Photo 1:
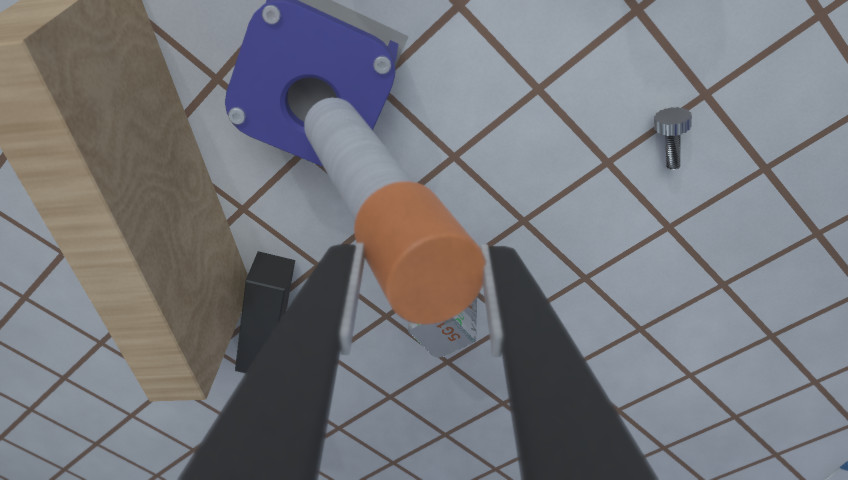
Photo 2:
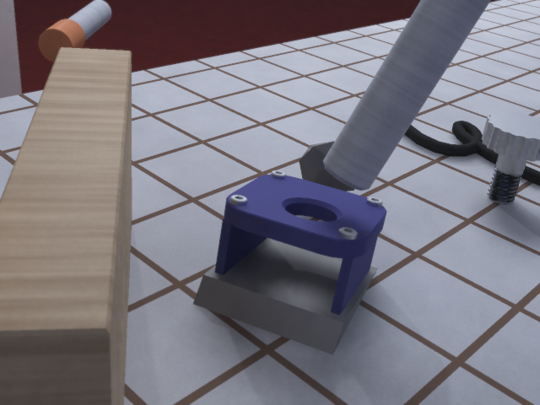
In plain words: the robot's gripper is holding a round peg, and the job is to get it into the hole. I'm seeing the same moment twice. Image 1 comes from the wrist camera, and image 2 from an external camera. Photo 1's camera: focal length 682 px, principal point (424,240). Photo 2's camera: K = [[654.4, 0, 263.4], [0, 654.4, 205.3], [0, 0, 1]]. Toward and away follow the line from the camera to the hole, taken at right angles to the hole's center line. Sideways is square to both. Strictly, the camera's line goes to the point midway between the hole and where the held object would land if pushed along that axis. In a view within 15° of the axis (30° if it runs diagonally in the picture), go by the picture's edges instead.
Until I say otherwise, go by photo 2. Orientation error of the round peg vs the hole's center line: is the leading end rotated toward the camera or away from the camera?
toward
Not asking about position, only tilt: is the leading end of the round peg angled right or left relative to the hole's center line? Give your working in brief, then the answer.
Leading end at (344,177)
50 mm back along its center line: (436,30)
If it were straight, that would be at (380,10)
The difference has a component of 60.1 px right
At about 3.6 px/mm, that's 60.1 / 3.6 = 16.7 mm
Its back end leans asin(16.7 / 50) = 20° that way, so its leading end points left
=> left
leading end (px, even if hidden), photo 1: (330,123)
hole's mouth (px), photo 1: (311,105)
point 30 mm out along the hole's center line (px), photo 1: (295,140)
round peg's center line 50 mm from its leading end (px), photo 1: (378,192)
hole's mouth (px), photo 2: (312,209)
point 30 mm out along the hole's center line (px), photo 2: (330,116)
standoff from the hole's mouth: 12.1 mm
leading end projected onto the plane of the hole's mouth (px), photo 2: (336,214)
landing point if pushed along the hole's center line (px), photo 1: (335,110)
